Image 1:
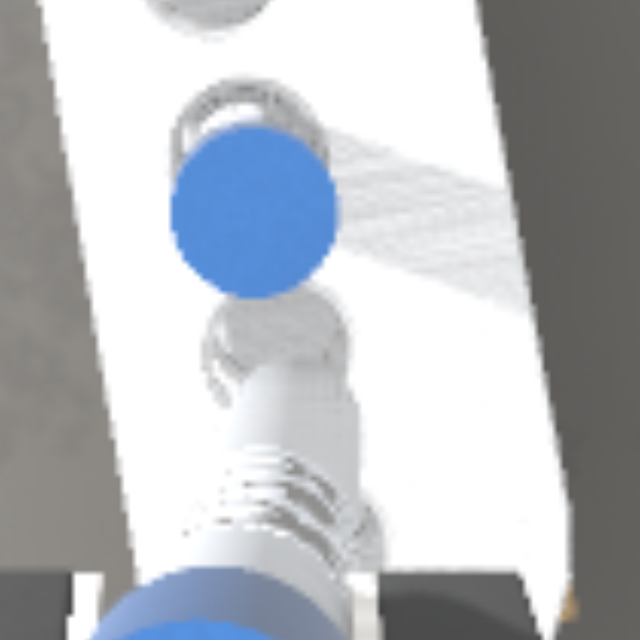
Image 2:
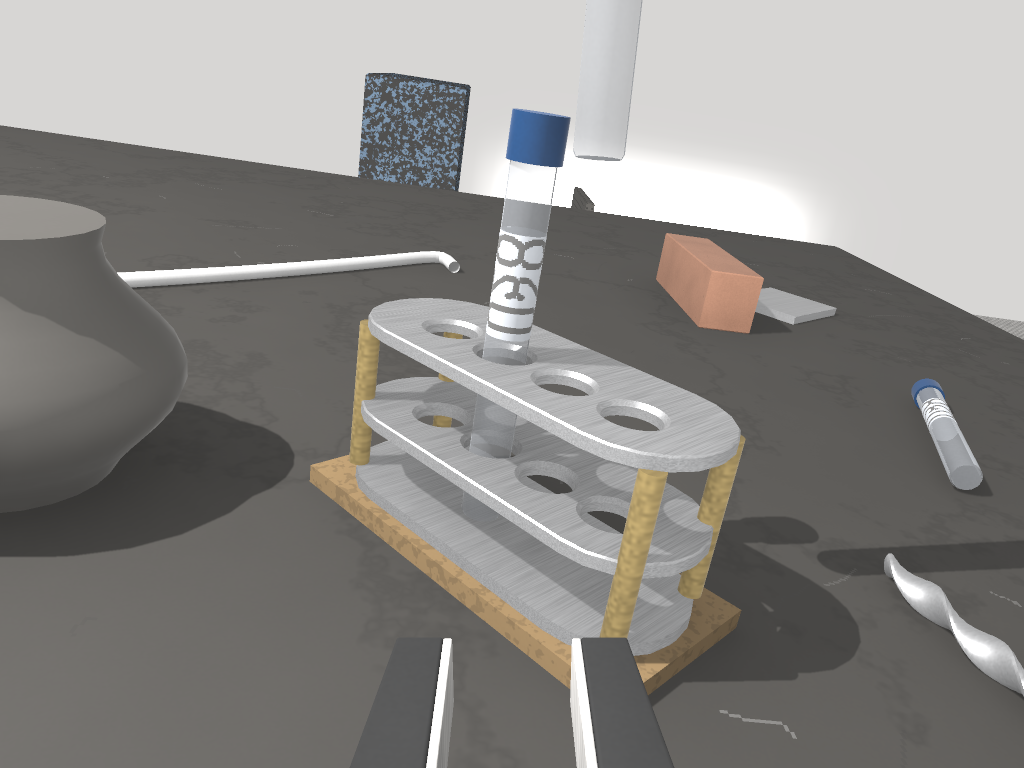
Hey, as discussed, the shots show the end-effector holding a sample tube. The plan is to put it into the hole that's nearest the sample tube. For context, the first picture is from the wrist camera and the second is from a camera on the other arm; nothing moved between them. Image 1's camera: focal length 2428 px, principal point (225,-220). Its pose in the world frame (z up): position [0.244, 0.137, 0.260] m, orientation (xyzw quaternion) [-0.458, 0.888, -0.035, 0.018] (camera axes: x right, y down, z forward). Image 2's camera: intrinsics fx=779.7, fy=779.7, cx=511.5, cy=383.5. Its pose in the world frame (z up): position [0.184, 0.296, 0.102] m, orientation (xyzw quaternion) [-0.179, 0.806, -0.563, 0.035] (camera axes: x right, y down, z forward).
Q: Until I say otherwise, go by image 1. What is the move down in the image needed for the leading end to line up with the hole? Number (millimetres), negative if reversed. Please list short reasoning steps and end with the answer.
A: Leading end at (295,425), hole at (282,354)
Gap along the axis ≈ 43.3 mm
Pushed straight in, it lands at (280,331)
Its miss has a component of 22.8 px up in the image
Scale that way ≈ 11.75 px/mm
Offset = 22.8 / 11.75 = 1.9 mm
Answer: 1.9
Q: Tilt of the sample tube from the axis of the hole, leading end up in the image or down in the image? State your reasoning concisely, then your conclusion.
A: Leading end at (295,425)
50 mm back along its center line: (258,568)
If it were straight, that would be at (324,619)
The difference has a component of 50.4 px up in the image
At about 21.23 px/mm, that's 50.4 / 21.23 = 2.4 mm
Its tail end leans asin(2.4 / 50) = 3° that way, so its leading end points down in the image
Answer: Down
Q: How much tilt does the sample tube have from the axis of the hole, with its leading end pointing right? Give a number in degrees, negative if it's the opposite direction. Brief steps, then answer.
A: Leading end at (295,425)
50 mm back along its center line: (258,568)
If it were straight, that would be at (324,619)
The difference has a component of 66.5 px left
At about 20.75 px/mm, that's 66.5 / 20.75 = 3.2 mm
Its tail end leans asin(3.2 / 50) = 4° that way, so its leading end points right
Answer: 4
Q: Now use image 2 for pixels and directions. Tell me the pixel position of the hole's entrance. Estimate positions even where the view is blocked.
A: (564,381)
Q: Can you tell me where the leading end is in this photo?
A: (598,158)
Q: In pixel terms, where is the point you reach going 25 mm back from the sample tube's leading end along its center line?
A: (613,6)
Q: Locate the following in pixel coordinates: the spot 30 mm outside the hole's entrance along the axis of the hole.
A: (592,233)
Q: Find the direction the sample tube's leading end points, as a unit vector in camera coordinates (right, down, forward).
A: [-0.07, 0.93, 0.36]
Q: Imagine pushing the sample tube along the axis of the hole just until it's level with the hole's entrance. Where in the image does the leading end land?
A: (558,378)
